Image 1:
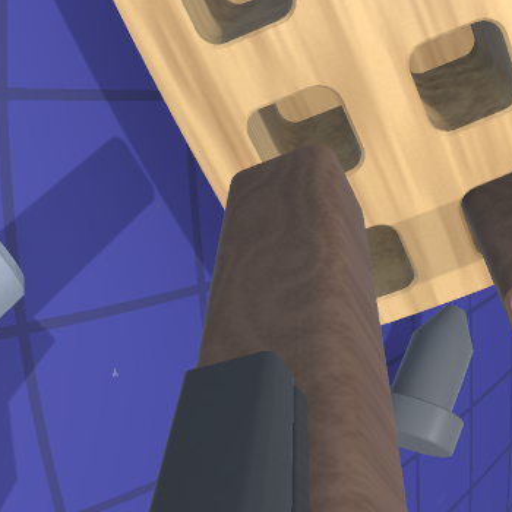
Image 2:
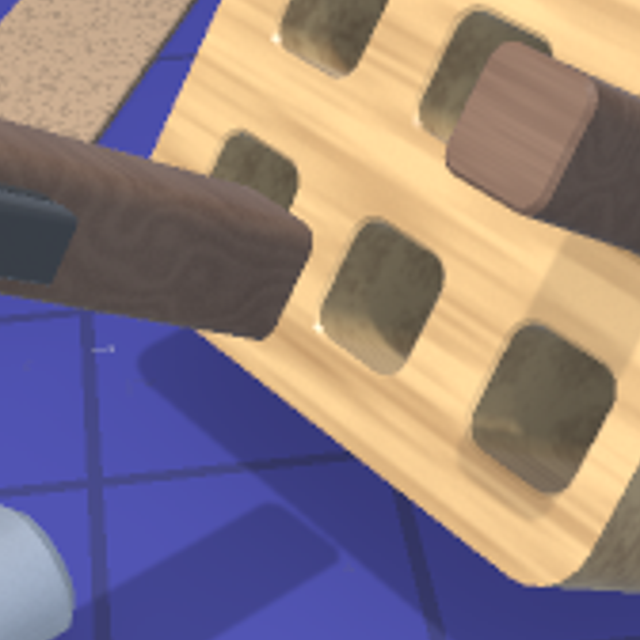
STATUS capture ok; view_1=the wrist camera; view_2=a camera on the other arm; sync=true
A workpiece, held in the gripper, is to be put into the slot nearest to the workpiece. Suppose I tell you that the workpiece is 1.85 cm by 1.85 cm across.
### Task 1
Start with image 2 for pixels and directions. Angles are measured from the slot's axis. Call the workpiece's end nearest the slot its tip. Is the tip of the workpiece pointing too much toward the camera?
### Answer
No

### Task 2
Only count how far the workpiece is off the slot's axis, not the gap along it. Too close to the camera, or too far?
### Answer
Too far.
